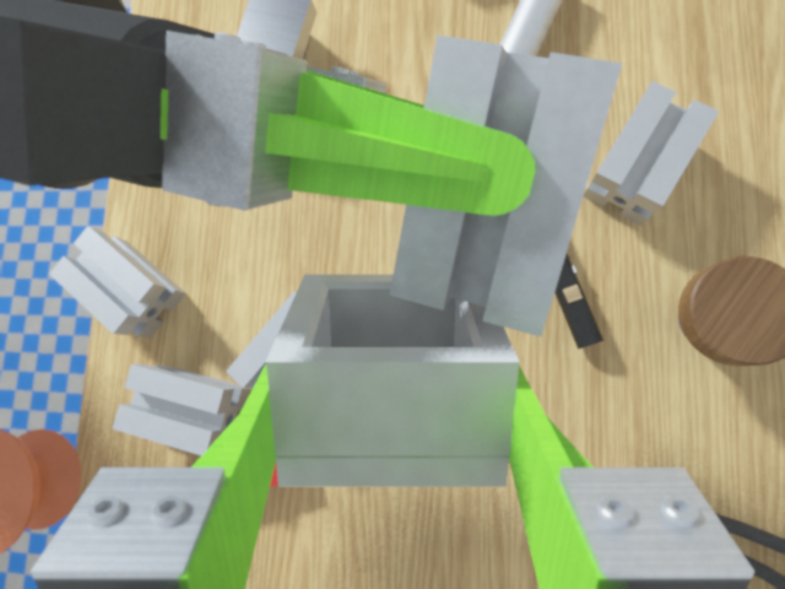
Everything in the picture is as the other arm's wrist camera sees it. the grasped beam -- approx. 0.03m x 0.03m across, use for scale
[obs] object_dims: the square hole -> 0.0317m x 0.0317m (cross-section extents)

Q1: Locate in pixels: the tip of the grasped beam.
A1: (475, 294)
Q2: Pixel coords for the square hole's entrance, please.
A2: (392, 310)
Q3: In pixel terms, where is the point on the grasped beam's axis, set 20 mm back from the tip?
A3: (497, 203)
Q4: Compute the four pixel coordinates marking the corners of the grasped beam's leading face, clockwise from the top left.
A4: (389, 295), (425, 261), (546, 293), (541, 337)
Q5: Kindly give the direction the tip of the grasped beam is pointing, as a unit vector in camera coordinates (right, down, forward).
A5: [-0.17, 0.93, 0.34]
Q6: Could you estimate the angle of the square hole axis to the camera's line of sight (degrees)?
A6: 66°
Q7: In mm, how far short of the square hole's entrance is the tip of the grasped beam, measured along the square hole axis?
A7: 3.8 mm
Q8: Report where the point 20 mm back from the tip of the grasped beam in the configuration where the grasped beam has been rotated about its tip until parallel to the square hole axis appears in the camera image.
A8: (480, 202)
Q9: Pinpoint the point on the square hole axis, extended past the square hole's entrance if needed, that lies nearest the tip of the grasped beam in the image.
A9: (392, 293)
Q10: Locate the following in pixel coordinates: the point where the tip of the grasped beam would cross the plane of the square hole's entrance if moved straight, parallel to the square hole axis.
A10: (474, 310)
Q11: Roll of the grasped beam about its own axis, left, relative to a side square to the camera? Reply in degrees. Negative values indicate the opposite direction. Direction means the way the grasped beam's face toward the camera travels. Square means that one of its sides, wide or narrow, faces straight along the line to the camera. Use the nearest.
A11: 5
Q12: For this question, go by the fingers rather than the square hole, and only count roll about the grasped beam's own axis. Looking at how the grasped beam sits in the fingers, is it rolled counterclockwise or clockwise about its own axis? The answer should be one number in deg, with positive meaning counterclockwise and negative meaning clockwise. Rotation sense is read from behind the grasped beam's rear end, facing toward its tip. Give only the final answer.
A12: -1
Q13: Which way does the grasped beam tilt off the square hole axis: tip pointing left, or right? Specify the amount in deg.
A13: Left, 10°
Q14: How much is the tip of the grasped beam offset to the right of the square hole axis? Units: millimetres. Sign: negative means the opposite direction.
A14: 17.9
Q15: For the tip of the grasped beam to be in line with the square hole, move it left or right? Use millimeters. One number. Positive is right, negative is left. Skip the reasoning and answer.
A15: -17.9
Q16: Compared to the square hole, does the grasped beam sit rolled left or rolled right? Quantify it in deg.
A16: Left, 18°
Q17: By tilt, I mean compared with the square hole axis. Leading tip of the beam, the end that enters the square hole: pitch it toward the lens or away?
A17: Away
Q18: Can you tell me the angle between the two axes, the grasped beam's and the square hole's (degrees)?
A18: 10°
